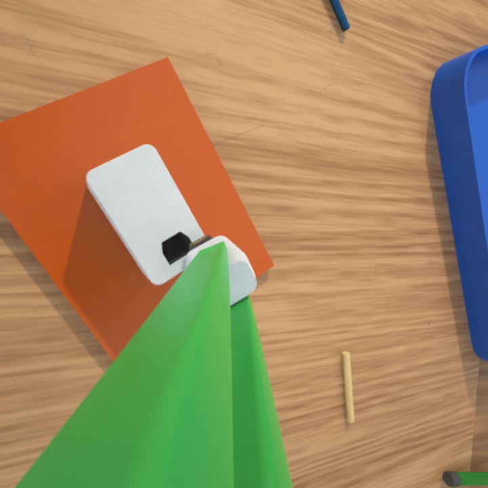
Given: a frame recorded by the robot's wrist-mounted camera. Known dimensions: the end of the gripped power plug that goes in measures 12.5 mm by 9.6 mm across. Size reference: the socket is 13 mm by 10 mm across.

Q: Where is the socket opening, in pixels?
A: (177, 247)

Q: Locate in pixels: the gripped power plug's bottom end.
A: (203, 248)

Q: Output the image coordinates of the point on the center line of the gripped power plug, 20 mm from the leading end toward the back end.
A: (214, 263)

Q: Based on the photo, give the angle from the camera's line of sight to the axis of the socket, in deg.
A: 14 degrees

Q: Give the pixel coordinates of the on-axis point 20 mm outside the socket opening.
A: (189, 251)

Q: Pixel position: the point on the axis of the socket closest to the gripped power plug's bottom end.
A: (179, 247)

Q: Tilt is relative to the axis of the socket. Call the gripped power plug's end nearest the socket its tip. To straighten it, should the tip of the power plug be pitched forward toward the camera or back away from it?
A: The tip should be pitched forward toward the camera.

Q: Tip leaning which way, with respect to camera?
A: Away from the camera.

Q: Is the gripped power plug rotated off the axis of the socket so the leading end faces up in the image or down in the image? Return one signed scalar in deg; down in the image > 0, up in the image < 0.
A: -12

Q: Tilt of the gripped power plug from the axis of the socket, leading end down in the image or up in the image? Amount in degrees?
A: Up, 12 degrees

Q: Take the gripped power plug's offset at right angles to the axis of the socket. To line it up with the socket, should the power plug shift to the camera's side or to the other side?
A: the camera's side

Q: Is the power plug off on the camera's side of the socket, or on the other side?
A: the other side
